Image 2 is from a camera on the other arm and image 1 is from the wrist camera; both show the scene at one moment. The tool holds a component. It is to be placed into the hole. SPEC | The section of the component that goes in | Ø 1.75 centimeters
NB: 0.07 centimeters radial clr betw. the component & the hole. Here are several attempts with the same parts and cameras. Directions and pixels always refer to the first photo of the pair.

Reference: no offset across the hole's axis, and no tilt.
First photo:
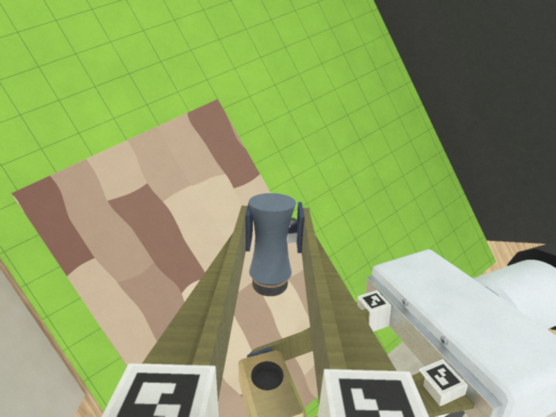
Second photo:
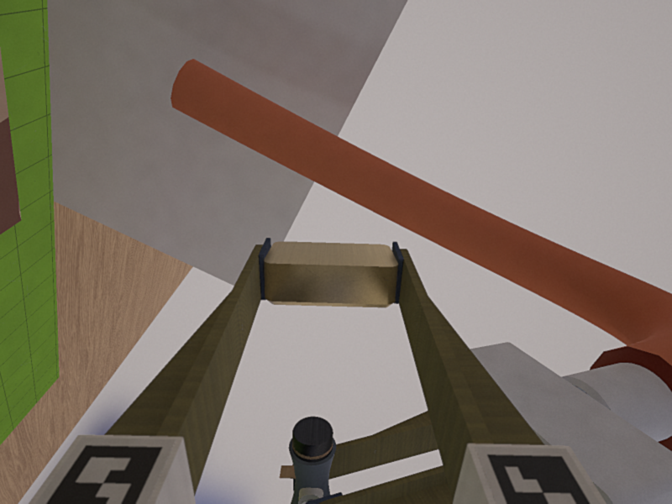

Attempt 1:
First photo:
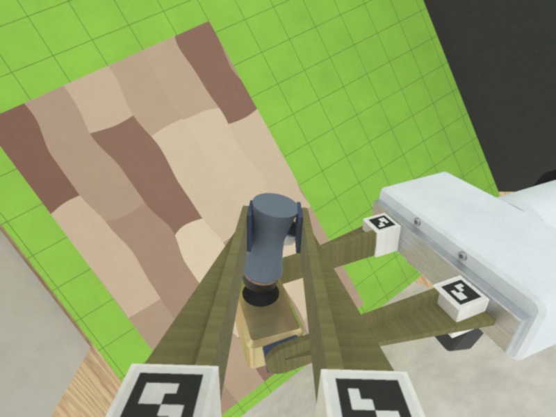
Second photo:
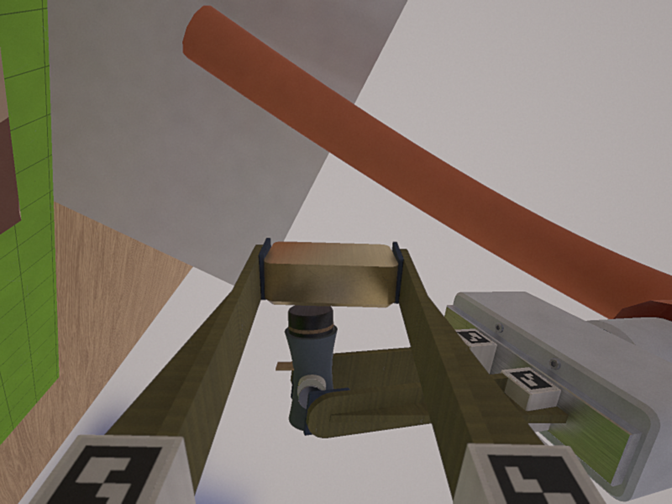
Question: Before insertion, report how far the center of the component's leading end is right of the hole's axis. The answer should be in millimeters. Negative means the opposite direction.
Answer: -1
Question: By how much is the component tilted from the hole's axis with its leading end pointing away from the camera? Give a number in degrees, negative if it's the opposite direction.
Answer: 1
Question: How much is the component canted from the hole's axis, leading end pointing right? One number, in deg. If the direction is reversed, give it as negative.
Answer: -9
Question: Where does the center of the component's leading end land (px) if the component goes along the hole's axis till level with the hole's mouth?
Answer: [259, 290]

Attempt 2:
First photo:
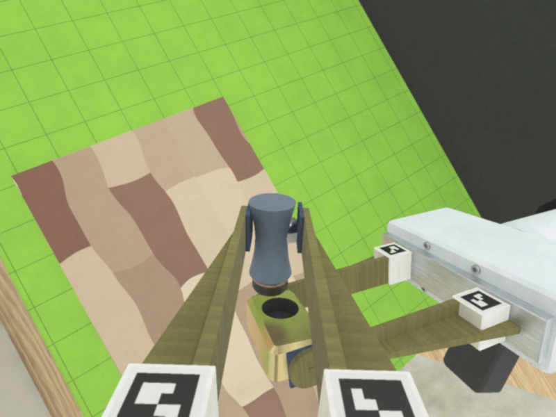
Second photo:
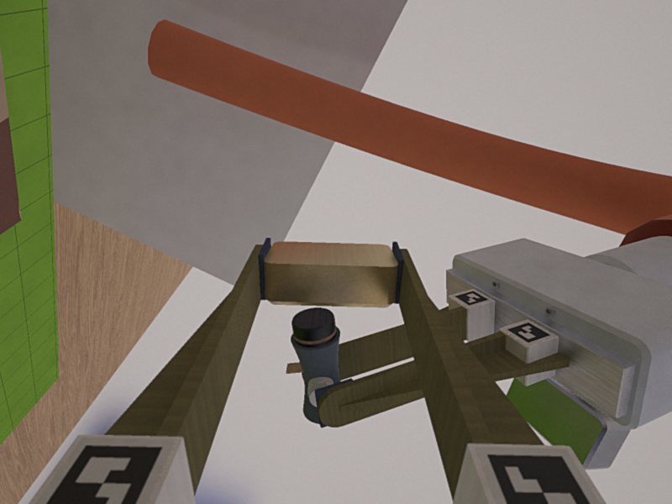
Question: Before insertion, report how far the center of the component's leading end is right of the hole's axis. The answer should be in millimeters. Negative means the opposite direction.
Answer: -5
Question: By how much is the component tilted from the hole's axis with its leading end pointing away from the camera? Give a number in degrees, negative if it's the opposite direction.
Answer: 9
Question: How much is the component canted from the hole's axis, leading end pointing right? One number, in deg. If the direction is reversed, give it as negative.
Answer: 0
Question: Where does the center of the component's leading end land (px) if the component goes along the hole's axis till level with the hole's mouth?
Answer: [269, 308]
